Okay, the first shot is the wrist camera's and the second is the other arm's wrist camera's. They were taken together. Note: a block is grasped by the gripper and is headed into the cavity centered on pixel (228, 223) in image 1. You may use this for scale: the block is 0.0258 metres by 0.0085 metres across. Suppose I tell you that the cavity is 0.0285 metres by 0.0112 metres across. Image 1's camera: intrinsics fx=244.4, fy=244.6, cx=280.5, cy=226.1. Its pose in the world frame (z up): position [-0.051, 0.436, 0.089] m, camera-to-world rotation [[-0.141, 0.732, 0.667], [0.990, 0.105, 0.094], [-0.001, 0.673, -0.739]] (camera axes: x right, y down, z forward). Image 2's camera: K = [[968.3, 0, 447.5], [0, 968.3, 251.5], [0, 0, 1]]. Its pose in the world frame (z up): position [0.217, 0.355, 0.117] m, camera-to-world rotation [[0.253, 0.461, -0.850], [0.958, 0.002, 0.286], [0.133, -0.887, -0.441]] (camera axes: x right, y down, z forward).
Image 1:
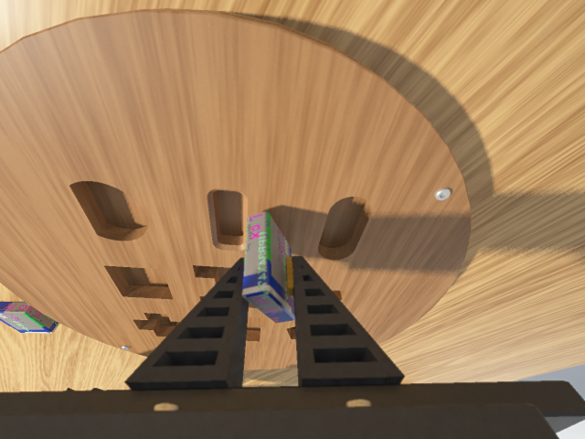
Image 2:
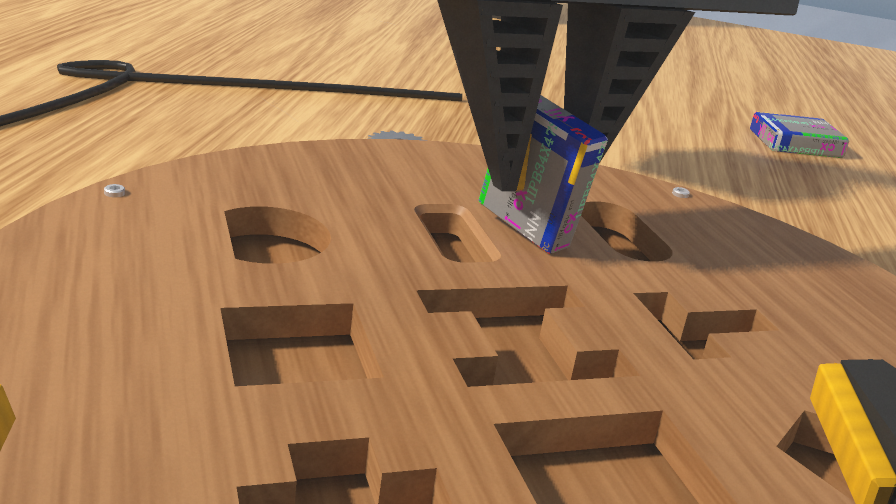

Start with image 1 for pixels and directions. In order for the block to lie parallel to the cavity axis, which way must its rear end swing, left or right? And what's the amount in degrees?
Left, 3.7°
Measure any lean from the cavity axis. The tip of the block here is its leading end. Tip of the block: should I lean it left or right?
Right.
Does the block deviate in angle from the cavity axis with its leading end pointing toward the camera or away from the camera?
Toward
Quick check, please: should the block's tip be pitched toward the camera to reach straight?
No
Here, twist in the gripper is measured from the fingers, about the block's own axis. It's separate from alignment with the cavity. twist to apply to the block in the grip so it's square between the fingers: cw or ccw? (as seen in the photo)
cw
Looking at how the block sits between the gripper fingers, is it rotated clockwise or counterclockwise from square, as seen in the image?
Counterclockwise
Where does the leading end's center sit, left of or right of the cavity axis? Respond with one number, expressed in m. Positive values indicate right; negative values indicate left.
0.0167
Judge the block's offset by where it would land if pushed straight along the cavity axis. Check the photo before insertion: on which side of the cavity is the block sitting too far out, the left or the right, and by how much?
The right, 16.7 mm
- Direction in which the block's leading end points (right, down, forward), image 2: [-0.22, 0.81, 0.54]
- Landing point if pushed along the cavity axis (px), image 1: [270, 229]
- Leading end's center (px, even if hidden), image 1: [270, 232]
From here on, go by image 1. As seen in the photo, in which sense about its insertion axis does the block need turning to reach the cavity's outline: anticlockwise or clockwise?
clockwise
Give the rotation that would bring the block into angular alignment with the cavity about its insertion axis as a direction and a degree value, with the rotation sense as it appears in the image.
clockwise 27.1 deg
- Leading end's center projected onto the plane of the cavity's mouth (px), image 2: [521, 233]
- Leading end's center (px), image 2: [522, 225]
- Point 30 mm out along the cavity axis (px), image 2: [473, 114]
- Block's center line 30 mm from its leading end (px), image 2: [557, 117]
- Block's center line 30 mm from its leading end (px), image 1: [271, 307]
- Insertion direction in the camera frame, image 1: [0.00, -0.67, 0.74]
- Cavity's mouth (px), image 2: [456, 231]
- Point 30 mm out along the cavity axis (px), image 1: [213, 289]
